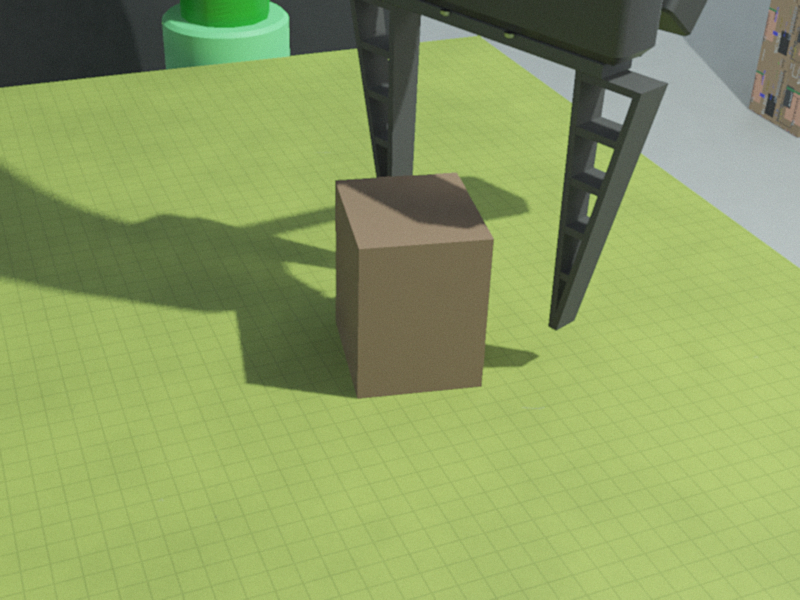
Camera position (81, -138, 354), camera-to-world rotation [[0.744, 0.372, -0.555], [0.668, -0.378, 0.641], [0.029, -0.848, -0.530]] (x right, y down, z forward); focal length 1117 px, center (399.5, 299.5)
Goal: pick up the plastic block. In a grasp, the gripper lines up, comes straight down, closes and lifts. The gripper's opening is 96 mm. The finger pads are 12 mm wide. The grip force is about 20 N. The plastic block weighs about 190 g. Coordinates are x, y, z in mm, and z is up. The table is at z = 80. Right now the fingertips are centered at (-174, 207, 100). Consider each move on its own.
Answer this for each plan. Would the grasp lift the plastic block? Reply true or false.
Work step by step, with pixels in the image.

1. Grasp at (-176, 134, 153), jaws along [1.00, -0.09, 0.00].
Open fingertips: (280, 182) and (448, 275)
Their height above the table: 73 mm
Way in: clear.
Between the pads: nothing. They close 3 mm short of it.
Answer: false

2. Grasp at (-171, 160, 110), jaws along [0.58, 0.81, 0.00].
Open fingertips: (295, 312) and (522, 290)
Their height above the table: 30 mm
Way in: clear.
The fingers overlap it by 40 mm from their tips.
Width at the pads: 51 mm
Once gripped, the pads press on it head-on.
Weight: about 190 g
Center of mass: (408, 283), 6 mm horizontally from the middle of where it's gripped
The pads can hold that.
Answer: true

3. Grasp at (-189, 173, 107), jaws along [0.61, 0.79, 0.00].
Open fingertips: (289, 286) and (509, 270)
Their height above the table: 27 mm
Way in: clear.
The fingers overlap it by 42 mm from their tips.
Width at the pads: 51 mm
Once gripped, the pads press on it head-on.
Weight: about 190 g
Center of mass: (408, 283), 16 mm horizontally from the middle of where it's gripped
The pads can hold that.
Answer: true

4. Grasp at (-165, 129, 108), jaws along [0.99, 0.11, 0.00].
Open fingertips: (277, 300) and (473, 385)
Their height above the table: 28 mm
Way in: clear.
The fingers overlap it by 41 mm from their tips.
They meet a corner or a slope.
That's too steep for friction to hold.
Answer: false

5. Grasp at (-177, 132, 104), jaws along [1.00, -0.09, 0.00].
Open fingertips: (279, 286) and (436, 387)
Their height above the table: 24 mm
Way in: clear.
The fingers overlap it by 45 mm from their tips.
They meet a corner or a slope.
That's too steep for friction to hold.
Answer: false

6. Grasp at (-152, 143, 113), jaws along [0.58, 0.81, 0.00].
Open fingertips: (297, 341) and (536, 317)
Their height above the table: 33 mm
Way in: clear.
The fingers overlap it by 37 mm from their tips.
Width at the pads: 52 mm
Once gripped, the pads press on it head-on.
Weight: about 190 g
Center of mass: (408, 283), 29 mm horizontally from the middle of where it's gripped
The pads can hold that.
Answer: true
